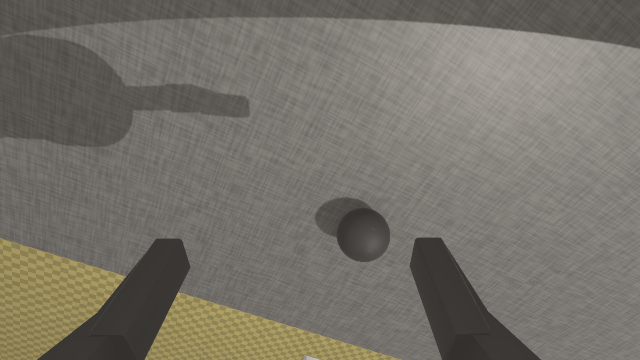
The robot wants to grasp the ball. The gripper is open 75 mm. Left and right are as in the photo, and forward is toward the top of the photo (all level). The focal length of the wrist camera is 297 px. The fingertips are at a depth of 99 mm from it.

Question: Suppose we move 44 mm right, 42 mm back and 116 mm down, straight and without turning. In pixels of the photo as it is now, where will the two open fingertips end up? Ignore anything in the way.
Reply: (319, 182) and (420, 182)

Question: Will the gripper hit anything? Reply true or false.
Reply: false

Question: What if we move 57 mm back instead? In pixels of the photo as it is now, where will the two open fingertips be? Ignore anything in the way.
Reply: (216, 350) and (391, 350)

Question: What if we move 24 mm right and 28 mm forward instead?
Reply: (249, 181) and (510, 180)
